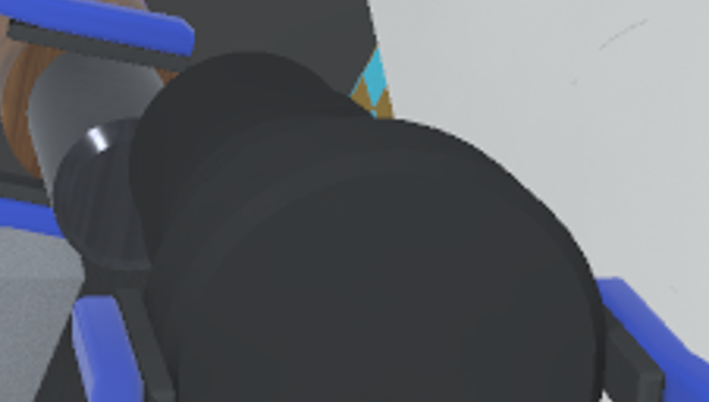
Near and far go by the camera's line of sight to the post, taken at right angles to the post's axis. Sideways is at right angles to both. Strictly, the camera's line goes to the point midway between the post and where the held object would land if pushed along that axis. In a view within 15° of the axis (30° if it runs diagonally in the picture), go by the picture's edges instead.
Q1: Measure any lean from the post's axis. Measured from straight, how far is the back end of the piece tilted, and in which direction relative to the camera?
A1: 2°, toward the camera
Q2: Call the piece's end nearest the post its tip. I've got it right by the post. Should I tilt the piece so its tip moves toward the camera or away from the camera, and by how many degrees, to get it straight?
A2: Tip toward the camera, 2°
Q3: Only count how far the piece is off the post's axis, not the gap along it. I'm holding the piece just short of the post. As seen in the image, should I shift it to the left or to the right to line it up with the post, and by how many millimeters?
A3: To the left, 12.4 mm
